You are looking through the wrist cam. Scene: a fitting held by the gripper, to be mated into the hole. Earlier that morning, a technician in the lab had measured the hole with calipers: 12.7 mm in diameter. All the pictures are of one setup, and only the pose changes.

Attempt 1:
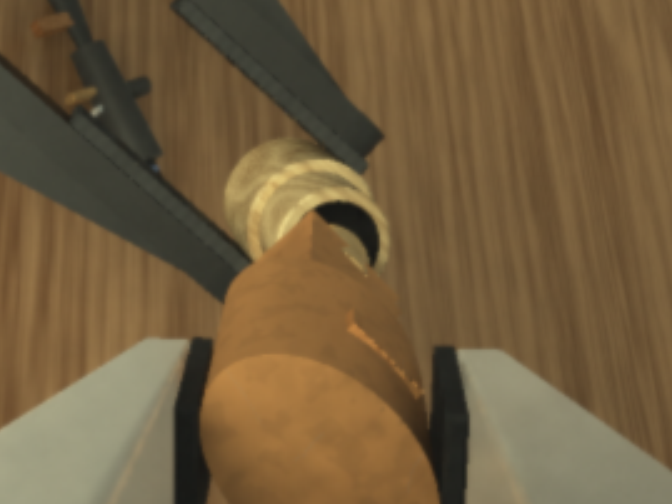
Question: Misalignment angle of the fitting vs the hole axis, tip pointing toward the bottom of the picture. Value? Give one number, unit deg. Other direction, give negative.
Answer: -2
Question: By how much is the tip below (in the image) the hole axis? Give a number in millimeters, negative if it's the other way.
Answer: 0.9
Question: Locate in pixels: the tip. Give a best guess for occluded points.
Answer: (325, 258)
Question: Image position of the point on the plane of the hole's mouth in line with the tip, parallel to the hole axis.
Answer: (322, 254)

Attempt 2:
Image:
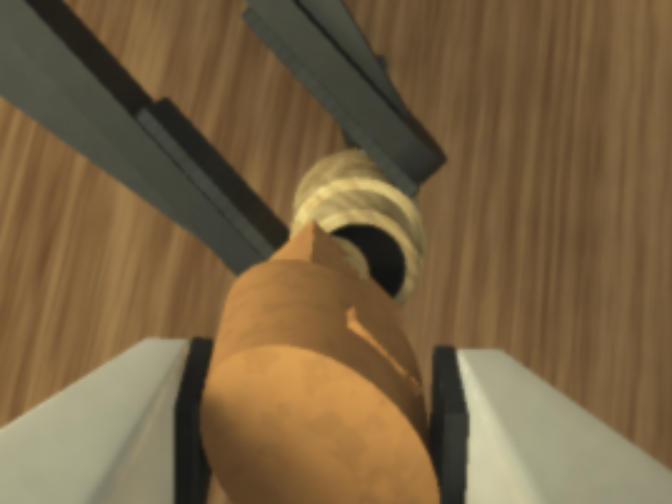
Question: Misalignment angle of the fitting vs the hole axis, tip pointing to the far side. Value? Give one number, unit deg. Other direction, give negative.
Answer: 2
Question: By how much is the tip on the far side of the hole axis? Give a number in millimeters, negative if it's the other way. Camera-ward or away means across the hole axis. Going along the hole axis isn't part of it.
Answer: -0.8
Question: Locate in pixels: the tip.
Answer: (326, 270)
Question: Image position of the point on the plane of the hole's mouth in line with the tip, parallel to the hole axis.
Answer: (326, 262)

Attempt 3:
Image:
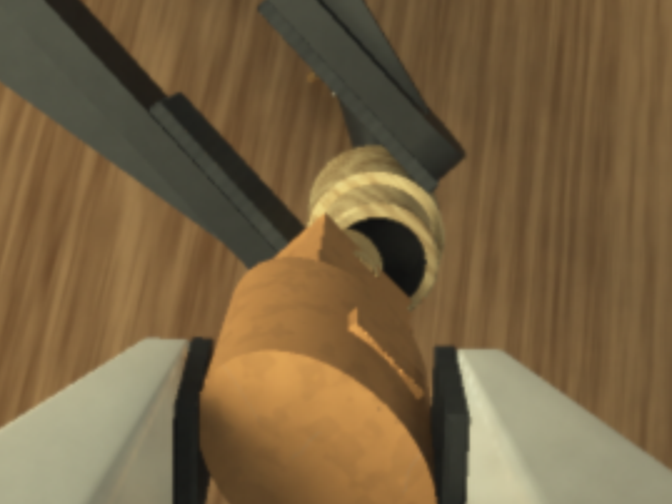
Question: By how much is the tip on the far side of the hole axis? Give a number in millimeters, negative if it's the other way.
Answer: -0.5
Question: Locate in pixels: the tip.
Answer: (339, 262)
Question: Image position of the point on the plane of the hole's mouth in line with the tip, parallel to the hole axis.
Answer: (339, 261)

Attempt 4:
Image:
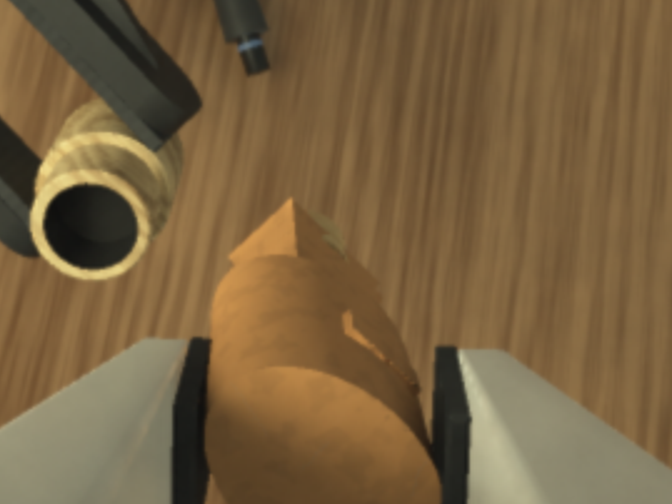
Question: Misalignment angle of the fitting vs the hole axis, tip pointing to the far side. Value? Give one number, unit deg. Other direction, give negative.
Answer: 5
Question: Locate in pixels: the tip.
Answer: (301, 242)
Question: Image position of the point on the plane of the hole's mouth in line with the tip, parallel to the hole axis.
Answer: (301, 238)

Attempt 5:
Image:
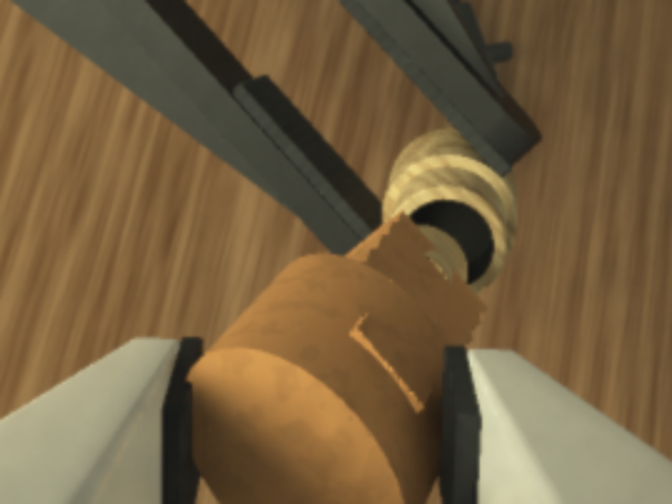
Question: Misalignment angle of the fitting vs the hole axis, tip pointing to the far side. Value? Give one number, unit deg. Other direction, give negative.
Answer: -2
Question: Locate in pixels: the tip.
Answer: (429, 259)
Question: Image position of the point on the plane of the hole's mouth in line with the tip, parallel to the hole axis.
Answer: (431, 242)

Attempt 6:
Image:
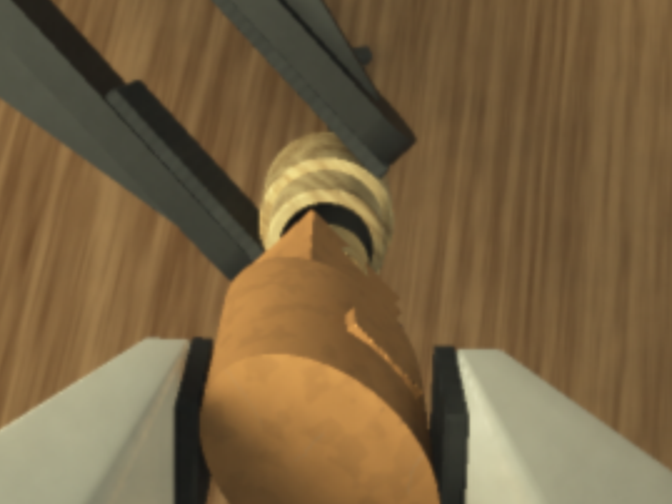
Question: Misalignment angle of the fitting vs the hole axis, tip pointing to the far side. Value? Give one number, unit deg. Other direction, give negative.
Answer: 0
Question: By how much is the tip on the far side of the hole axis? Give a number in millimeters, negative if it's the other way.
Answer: 0.0
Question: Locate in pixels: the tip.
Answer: (325, 258)
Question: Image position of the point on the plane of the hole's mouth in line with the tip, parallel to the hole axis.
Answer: (325, 247)

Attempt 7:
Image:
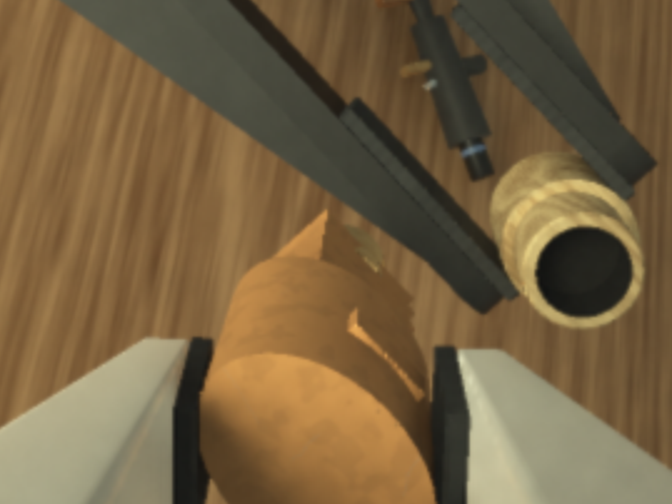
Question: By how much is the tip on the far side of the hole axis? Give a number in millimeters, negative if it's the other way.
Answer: -9.9
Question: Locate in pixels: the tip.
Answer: (342, 258)
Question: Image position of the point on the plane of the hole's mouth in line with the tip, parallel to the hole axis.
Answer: (342, 257)

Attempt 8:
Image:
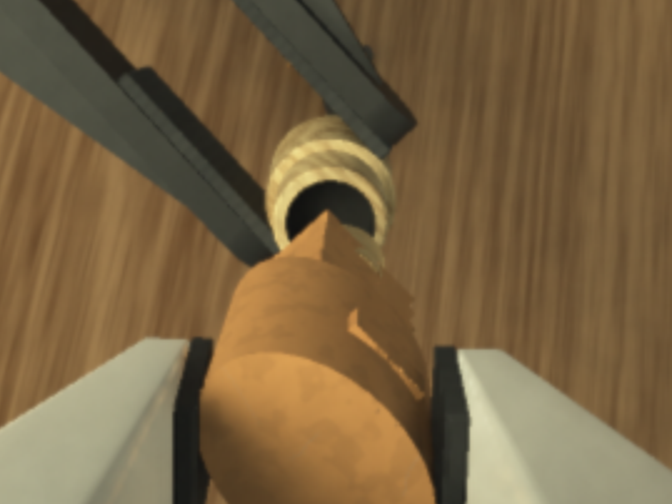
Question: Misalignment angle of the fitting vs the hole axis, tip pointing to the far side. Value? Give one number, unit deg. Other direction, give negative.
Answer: -1
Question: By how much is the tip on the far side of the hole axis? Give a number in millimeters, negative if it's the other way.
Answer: 1.1
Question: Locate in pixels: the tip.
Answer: (342, 258)
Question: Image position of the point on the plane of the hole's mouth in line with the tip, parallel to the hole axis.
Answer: (342, 231)
